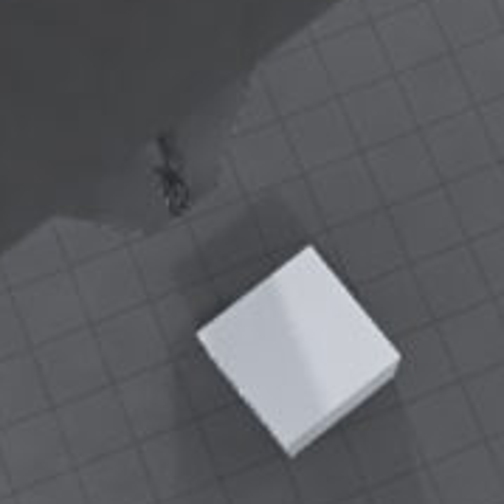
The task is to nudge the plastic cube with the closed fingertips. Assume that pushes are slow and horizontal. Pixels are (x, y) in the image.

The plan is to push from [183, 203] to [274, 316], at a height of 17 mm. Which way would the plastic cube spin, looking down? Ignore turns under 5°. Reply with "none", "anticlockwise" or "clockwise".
none
